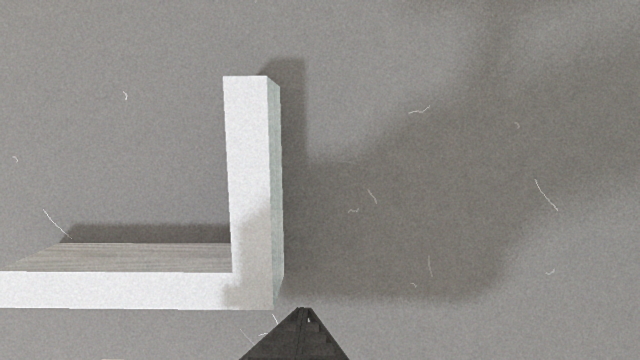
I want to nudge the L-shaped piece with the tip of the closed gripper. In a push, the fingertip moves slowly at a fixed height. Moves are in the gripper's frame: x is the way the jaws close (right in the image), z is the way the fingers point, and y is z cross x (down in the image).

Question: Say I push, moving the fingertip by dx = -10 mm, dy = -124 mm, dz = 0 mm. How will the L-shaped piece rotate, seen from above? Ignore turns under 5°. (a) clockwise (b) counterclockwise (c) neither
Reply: c

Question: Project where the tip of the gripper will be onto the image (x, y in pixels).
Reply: (279, 17)

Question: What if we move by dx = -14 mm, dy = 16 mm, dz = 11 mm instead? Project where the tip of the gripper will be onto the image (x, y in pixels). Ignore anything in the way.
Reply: (277, 328)

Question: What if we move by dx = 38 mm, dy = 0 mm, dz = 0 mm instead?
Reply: (387, 313)

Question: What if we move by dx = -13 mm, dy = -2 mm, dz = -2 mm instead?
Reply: (275, 309)

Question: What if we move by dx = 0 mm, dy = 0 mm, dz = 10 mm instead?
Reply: (305, 299)
